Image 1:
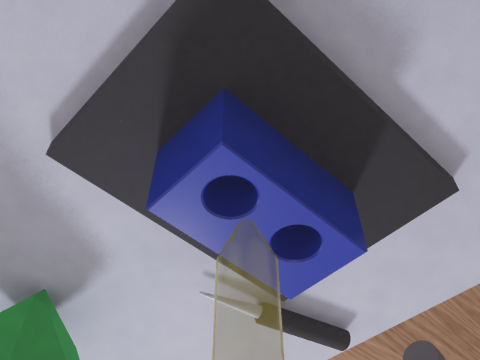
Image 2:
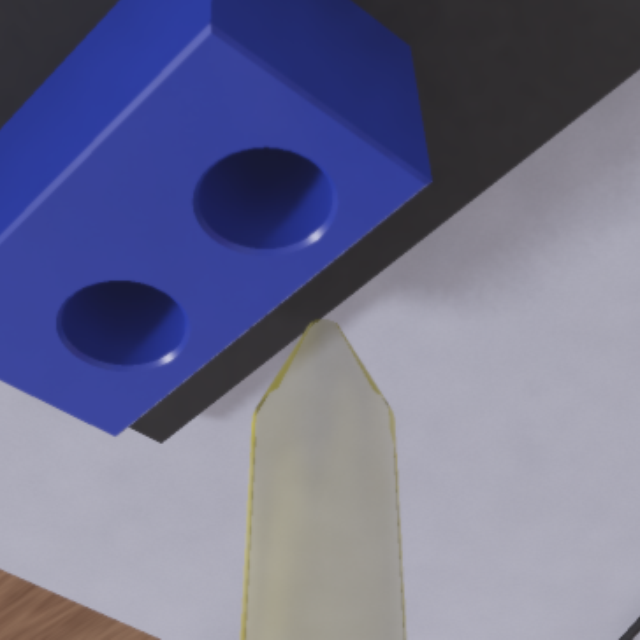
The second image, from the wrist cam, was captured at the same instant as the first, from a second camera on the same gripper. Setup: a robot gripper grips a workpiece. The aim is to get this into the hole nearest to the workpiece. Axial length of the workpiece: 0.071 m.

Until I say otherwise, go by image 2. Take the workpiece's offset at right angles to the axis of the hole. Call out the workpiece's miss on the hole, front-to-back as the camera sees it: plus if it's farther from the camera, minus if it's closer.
+5.1 mm

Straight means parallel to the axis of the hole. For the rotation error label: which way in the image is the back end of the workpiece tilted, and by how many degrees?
Left, 2.3°

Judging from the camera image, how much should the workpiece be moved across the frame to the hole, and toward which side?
7.1 mm toward the left

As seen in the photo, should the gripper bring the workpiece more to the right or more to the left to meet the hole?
It should bring it more to the left.
